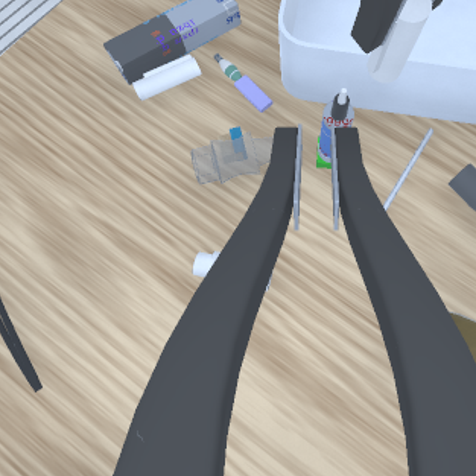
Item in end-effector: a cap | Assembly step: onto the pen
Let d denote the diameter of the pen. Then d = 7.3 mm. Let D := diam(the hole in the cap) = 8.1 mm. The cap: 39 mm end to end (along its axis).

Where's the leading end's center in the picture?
[384, 68]
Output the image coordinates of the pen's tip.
[343, 90]
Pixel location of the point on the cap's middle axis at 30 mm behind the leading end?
[403, 21]
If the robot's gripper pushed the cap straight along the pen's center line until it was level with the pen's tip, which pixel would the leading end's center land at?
[375, 91]
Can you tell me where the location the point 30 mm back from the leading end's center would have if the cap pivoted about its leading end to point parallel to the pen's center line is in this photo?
[401, 23]
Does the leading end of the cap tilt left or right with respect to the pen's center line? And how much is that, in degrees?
Left, 1.0°
